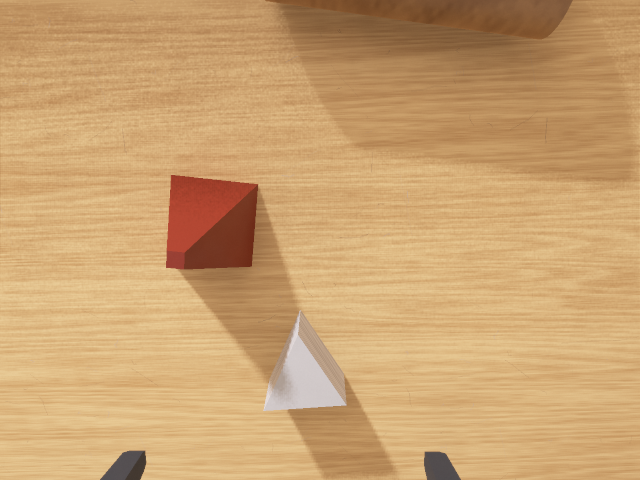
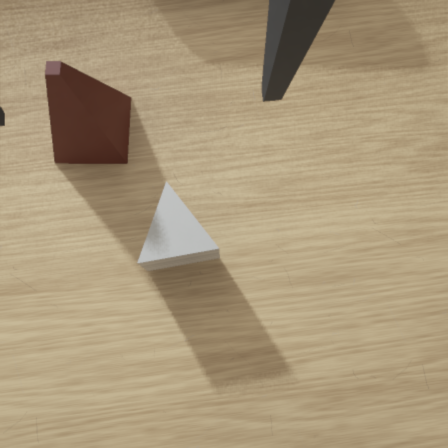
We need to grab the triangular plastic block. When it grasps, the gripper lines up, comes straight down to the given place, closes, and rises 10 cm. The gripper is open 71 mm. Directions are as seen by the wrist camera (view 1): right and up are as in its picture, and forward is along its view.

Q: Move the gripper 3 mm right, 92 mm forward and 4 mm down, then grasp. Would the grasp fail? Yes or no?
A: No

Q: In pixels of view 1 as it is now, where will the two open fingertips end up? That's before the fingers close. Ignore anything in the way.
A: (225, 374) and (386, 374)

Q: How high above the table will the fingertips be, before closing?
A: 5 mm

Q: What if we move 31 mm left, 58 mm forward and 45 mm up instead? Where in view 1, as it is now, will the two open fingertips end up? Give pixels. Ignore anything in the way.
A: (117, 268) and (309, 269)

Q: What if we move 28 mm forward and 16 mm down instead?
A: (176, 467) and (403, 468)
